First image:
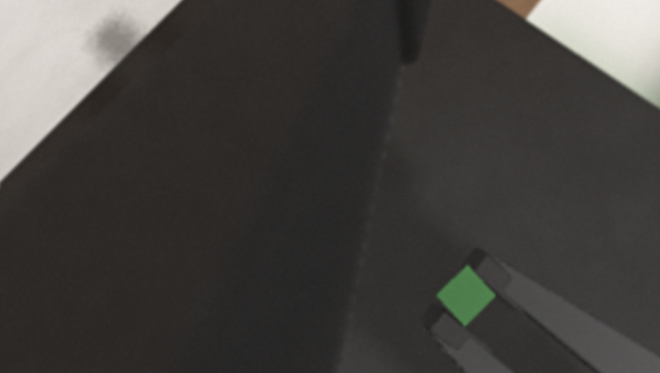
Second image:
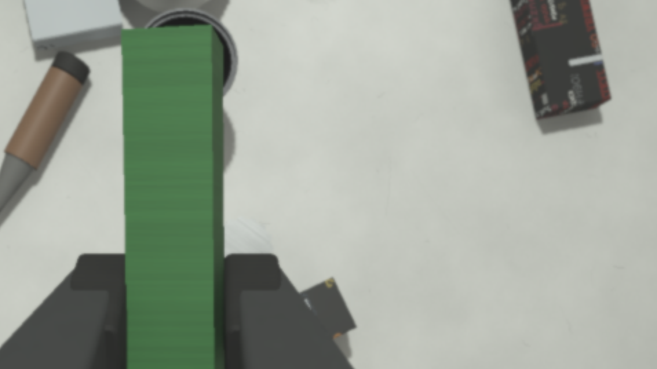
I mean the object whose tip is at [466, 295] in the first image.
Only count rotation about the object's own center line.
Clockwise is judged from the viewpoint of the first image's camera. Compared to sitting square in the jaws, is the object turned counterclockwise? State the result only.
No

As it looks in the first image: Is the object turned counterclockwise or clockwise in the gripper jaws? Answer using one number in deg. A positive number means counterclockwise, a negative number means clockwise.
-8.2

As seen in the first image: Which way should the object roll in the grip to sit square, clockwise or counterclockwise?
Counterclockwise
